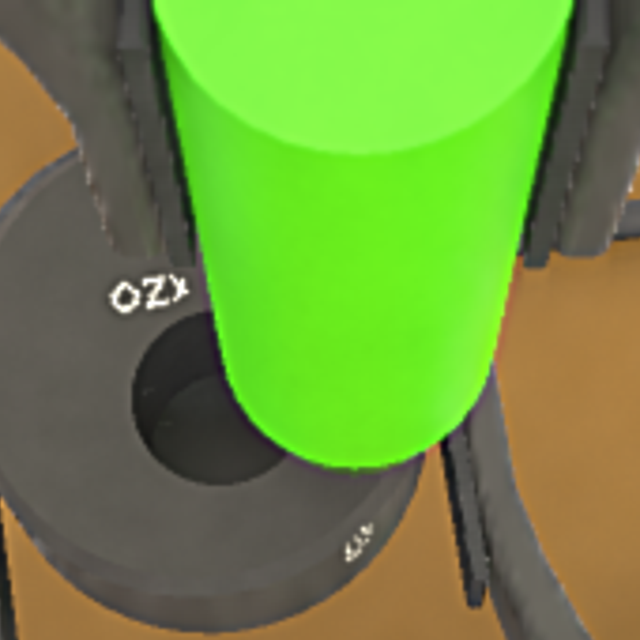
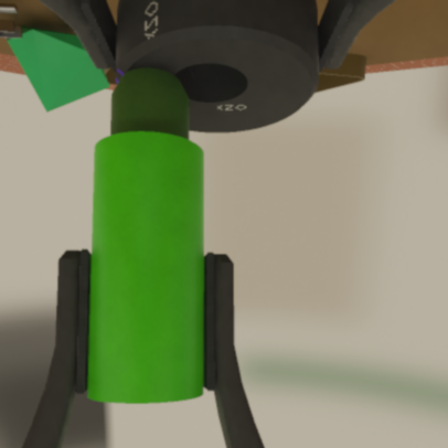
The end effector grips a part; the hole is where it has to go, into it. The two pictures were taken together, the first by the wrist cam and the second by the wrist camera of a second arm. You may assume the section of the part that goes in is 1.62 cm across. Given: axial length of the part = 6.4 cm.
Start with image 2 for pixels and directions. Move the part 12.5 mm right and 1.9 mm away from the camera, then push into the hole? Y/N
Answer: Yes. It's already straight, so go ahead.
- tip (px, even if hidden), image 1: (356, 400)
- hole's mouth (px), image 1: (220, 397)
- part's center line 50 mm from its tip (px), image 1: (361, 90)
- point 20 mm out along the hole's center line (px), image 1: (200, 304)
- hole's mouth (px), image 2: (209, 84)
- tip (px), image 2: (151, 84)
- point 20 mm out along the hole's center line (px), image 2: (209, 174)
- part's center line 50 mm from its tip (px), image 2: (147, 323)
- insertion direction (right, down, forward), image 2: [0.00, -1.00, 0.10]
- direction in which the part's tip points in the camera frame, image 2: [0.00, -1.00, 0.10]
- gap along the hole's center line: 1.5 mm
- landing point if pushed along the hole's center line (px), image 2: (151, 77)
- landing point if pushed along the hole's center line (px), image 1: (356, 406)
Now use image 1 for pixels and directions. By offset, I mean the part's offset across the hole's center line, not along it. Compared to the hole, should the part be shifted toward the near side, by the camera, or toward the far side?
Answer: Toward the far side, 2.3 mm.
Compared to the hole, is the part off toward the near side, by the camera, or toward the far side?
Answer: Toward the near side, 2.3 mm.
